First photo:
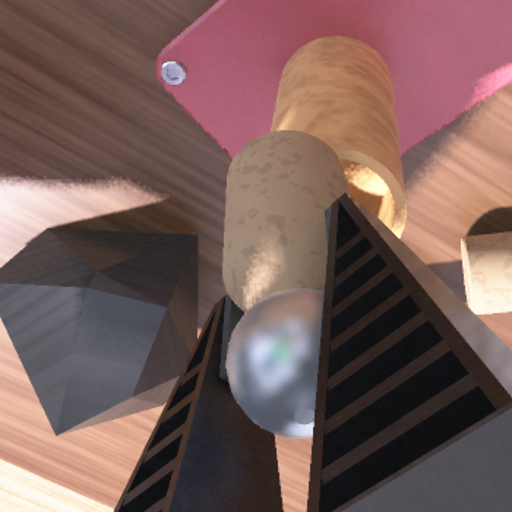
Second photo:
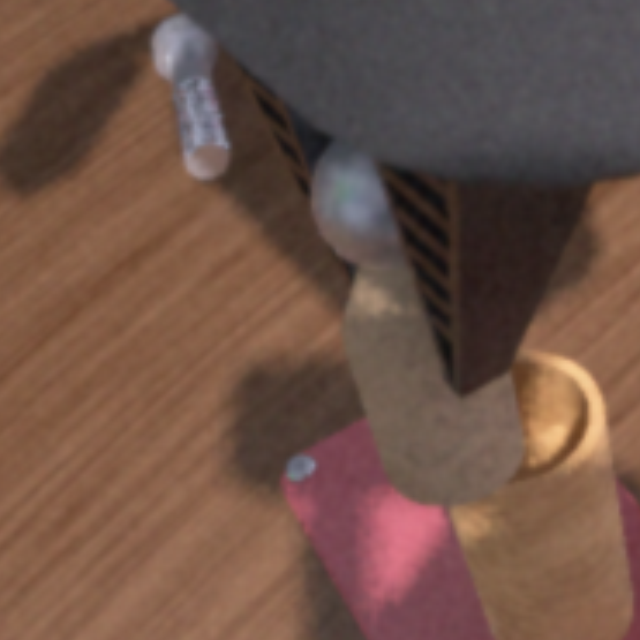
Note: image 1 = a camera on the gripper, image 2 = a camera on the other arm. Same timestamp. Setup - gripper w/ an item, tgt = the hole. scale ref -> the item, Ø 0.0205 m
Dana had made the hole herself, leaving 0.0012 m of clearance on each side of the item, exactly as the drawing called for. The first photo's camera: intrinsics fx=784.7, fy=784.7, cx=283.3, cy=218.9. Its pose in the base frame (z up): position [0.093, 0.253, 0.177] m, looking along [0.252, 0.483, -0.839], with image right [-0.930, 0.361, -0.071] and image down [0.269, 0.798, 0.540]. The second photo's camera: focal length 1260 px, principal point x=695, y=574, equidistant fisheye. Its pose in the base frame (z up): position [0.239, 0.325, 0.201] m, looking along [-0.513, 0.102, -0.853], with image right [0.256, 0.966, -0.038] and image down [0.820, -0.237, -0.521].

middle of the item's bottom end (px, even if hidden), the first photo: x=285, y=182
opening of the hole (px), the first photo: x=331, y=213
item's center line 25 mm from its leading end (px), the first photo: x=292, y=265
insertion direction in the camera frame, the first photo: [0.07, -0.54, 0.84]
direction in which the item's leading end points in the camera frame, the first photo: [-0.04, -0.53, 0.85]
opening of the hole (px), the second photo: x=513, y=419
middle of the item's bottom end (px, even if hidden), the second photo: x=454, y=455
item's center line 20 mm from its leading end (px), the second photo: x=427, y=352
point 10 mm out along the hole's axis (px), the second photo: x=502, y=375
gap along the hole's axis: 1 mm
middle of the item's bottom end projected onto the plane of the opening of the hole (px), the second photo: x=456, y=460
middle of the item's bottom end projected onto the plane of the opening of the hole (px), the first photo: x=286, y=178
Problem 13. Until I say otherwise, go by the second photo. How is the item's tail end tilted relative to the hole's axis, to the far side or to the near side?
far side
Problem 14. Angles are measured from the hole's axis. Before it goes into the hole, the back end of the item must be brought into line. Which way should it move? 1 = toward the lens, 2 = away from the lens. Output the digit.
1
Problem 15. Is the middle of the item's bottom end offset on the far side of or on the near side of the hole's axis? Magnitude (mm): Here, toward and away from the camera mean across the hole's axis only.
5 mm to the near side
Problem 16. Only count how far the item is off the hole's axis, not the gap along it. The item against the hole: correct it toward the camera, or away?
away
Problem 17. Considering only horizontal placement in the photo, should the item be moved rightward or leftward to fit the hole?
It should be moved rightward.
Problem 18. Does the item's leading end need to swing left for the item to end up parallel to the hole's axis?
no
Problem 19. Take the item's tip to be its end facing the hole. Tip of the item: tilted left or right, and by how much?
Left by 2°
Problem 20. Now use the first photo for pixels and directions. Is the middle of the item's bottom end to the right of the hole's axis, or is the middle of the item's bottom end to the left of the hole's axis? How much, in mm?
8 mm left
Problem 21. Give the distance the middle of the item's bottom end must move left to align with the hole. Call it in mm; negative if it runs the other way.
-8
